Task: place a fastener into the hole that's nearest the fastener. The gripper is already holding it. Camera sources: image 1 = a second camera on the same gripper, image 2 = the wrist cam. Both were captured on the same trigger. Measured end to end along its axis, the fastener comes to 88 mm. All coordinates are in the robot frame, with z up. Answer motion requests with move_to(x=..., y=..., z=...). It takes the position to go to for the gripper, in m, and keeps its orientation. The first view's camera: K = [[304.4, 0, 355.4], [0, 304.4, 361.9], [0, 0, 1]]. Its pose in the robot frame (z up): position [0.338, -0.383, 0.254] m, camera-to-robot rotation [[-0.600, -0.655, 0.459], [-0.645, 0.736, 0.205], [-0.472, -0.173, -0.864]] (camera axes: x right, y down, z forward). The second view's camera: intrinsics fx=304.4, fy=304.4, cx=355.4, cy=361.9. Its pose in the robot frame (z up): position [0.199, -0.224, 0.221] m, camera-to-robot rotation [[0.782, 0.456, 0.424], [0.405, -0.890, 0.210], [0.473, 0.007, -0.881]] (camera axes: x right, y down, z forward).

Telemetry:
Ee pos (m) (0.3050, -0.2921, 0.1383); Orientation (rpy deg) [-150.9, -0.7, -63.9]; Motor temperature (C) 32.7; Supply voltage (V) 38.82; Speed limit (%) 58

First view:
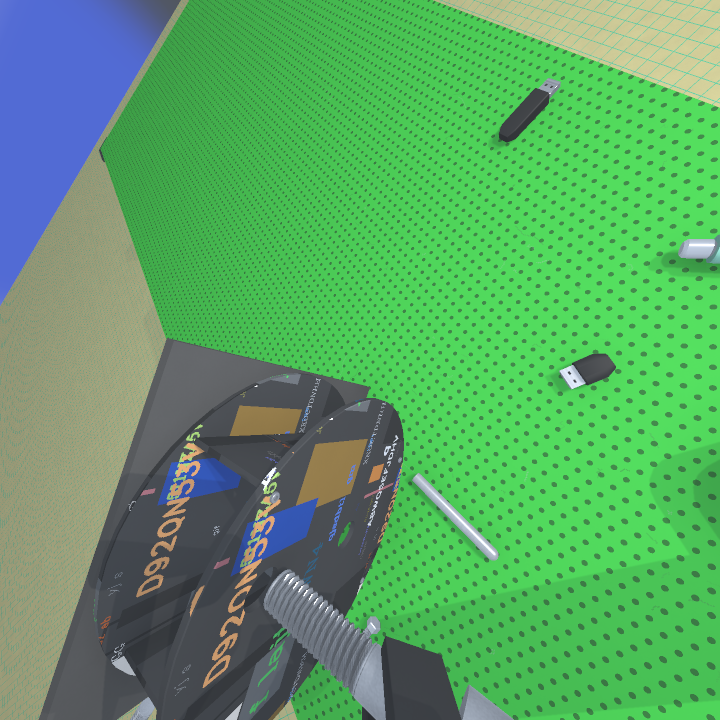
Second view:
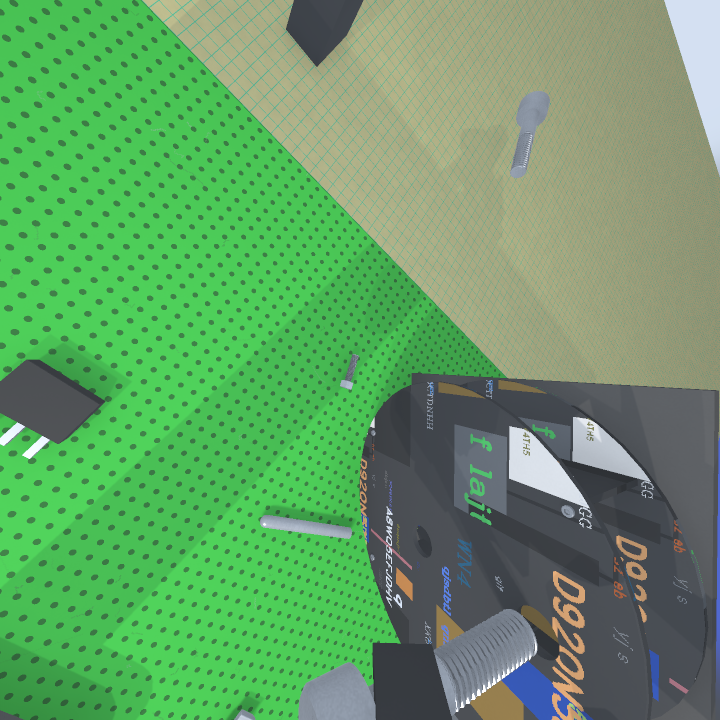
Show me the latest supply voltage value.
38.82 V
